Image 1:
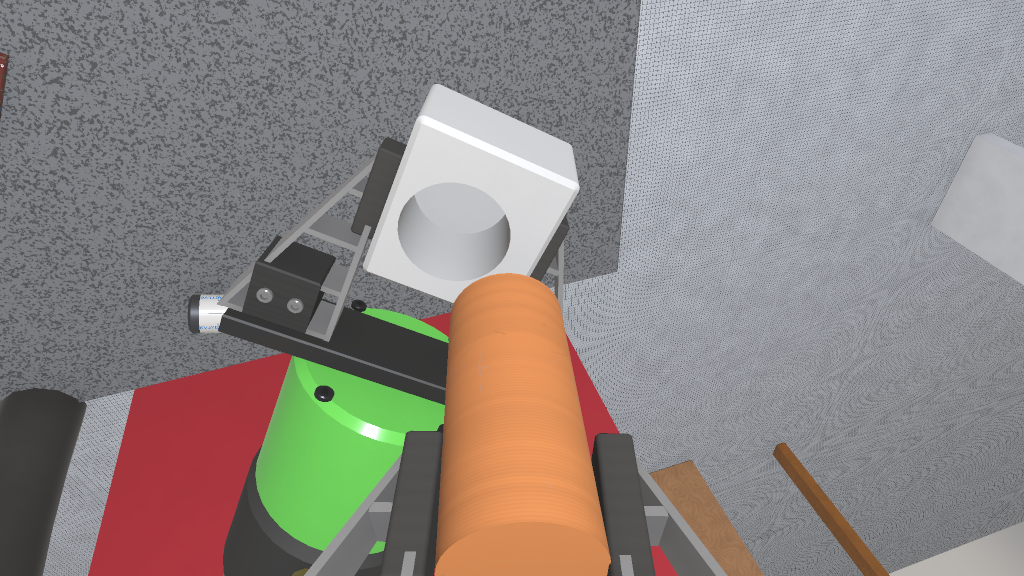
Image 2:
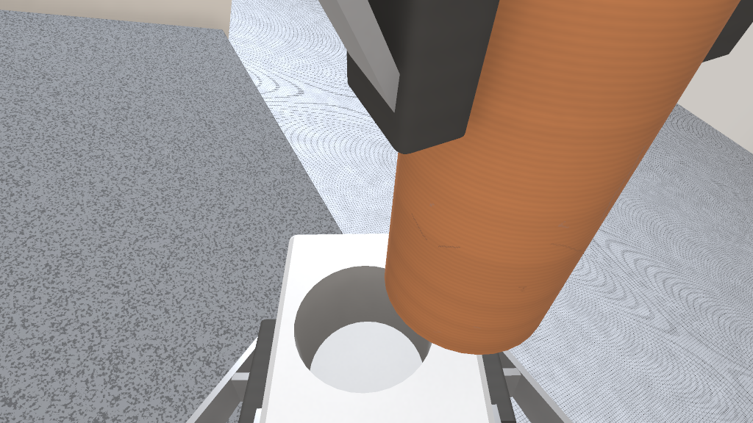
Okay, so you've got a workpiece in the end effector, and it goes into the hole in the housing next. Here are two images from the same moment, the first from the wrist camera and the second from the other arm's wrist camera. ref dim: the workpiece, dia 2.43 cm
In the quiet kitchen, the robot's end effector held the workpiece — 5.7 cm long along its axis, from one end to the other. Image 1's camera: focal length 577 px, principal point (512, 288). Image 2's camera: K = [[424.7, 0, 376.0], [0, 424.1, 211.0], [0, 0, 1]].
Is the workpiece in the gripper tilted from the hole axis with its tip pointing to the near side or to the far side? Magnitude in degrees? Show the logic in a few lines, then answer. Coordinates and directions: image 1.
If it were straight, the workpiece would be seen about 38° from end-on
It's seen about 38° from end-on
Its back end leans 38 - 38 = 0°
Answer: 0°

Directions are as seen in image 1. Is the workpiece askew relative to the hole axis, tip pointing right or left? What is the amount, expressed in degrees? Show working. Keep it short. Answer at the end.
Tip at (506, 319)
50 mm back along its center line: (520, 528)
If it were straight, that would be at (497, 529)
The difference has a component of 22.8 px right
At about 6.78 px/mm, that's 22.8 / 6.78 = 3.4 mm
Its back end leans asin(3.4 / 50) = 4° that way, so its tip points left
Answer: 4° left

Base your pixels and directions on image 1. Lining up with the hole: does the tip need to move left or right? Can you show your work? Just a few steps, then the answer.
Tip at (506, 319), hole at (454, 234)
Gap along the axis ≈ 19.4 mm
Pushed straight in, it lands at (508, 270)
Its miss has a component of 57.8 px right
Scale that way ≈ 4.16 px/mm
Offset = 57.8 / 4.16 = 13.9 mm
Answer: Left

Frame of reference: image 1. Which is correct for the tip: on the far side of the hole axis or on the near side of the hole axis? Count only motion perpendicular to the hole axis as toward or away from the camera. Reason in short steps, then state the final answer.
Image 1: tip at (506, 319), hole at (454, 234)
Image 2: tip at (463, 279), hole at (364, 322)
Let g be the gap along the axis, d the offset away from image 1's camera, and s the offset to the right in image 1
s ≈ 13.9 mm
In image 1 it looks 15.8 mm out along the axis: 0.51 g + 0.86 d - 0.09 s = 15.8
In image 2 it looks 5.3 mm out along the axis: 0.48 g - 0.85 d + 0.21 s = 5.3
Solving: g = 19.5 mm, d = 8.2 mm
Answer: Far side
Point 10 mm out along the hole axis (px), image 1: (449, 257)
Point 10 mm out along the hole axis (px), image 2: (362, 293)
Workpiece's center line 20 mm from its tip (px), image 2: (497, 179)
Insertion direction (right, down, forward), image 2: [0.01, 0.69, 0.73]
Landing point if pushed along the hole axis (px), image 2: (448, 339)
